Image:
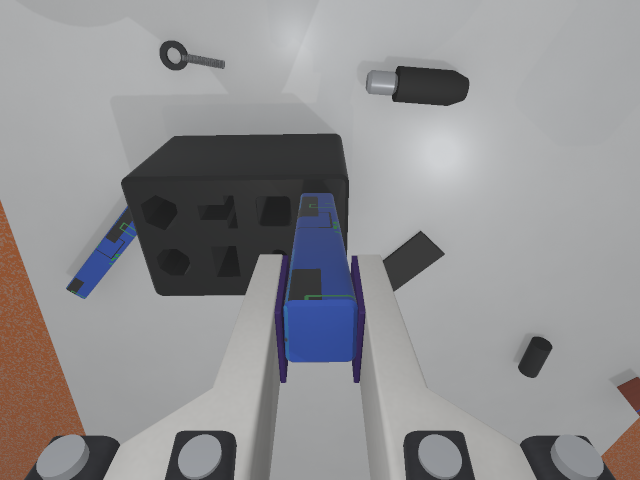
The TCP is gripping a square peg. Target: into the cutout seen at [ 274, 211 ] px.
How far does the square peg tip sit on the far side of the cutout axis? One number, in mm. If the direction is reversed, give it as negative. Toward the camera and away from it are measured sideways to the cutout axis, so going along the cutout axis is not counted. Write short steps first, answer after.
Tip at (317, 208), cutout at (274, 211)
Gap along the axis ≈ 1.5 mm
Pushed straight in, it lands at (317, 206)
Its miss has a component of 10.5 px nearer to the camera
Scale that way ≈ 2.12 px/mm
Offset = 10.5 / 2.12 = 5.0 mm
=> -5.0
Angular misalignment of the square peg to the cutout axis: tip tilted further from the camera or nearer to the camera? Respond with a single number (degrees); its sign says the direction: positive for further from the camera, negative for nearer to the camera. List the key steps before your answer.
If it were straight, the square peg would be seen about 27° from end-on
It's seen about 15° from end-on
Its rear end leans 27 - 15 = 12° nearer to the camera, so its tip points further from the camera
=> 12
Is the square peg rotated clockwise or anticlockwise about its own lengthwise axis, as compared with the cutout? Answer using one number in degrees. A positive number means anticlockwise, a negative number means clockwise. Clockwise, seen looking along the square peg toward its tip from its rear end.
-1
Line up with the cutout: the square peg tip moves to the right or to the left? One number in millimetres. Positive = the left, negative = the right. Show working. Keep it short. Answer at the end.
Tip at (317, 208), cutout at (274, 211)
Gap along the axis ≈ 1.5 mm
Pushed straight in, it lands at (317, 206)
Its miss has a component of 42.0 px to the right
Scale that way ≈ 2.39 px/mm
Offset = 42.0 / 2.39 = 17.6 mm
=> 17.6
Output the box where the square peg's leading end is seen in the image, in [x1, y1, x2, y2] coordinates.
[302, 194, 331, 222]
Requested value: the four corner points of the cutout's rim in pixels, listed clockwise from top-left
(255, 196), (289, 196), (291, 226), (259, 226)
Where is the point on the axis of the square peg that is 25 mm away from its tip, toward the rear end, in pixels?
(317, 226)
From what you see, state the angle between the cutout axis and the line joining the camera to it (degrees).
28
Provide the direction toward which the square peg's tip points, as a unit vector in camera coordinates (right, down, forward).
[-0.02, -0.33, 0.94]
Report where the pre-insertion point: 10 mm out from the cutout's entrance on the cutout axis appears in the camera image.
(271, 223)
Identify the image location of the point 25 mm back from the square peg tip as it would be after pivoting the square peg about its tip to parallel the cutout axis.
(316, 240)
